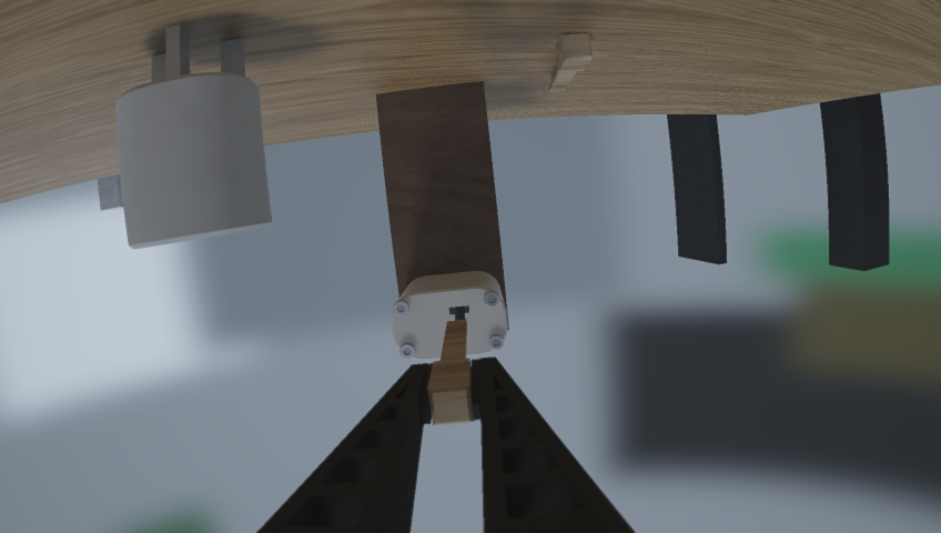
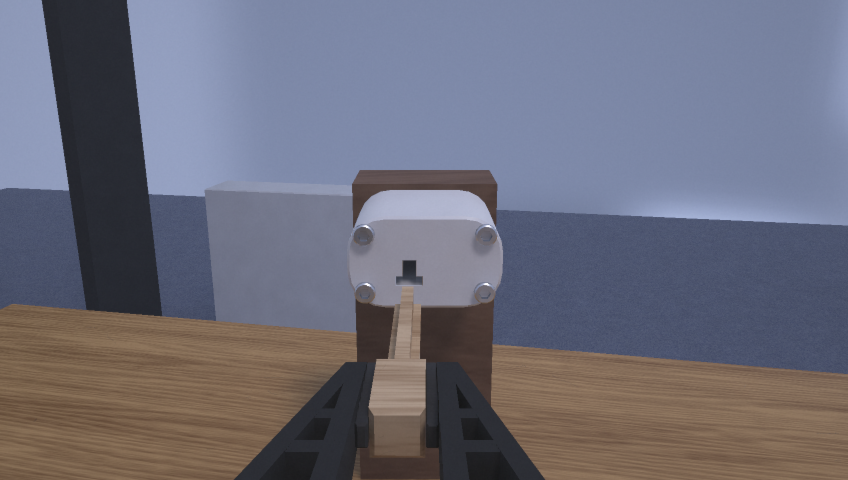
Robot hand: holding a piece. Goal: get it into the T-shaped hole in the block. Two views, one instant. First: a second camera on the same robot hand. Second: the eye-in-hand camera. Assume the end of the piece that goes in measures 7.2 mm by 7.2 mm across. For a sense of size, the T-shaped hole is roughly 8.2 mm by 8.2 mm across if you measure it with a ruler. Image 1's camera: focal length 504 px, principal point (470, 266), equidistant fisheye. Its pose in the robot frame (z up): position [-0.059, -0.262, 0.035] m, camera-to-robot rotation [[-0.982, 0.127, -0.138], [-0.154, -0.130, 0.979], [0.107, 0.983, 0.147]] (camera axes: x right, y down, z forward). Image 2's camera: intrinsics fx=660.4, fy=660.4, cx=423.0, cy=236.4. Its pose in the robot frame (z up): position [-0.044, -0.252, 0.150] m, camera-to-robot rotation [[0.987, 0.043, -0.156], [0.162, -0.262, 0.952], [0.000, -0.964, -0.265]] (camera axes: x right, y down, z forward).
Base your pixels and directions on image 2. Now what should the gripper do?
It's lined up and straight, so push it straight in.
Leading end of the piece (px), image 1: (457, 329)
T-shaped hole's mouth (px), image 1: (459, 316)
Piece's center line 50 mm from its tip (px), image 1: (453, 379)
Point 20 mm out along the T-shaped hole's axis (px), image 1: (458, 329)
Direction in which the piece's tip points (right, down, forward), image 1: [0.00, -0.15, 0.99]
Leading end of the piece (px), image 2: (408, 298)
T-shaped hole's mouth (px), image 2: (409, 273)
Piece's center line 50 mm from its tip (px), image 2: (401, 385)
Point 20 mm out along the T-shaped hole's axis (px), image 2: (407, 295)
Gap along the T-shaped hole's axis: 2.14 cm
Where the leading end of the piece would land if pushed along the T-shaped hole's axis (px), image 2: (409, 273)
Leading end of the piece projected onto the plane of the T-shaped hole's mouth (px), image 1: (459, 315)
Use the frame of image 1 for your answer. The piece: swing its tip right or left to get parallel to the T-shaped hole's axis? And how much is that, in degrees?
Right, 0.3°
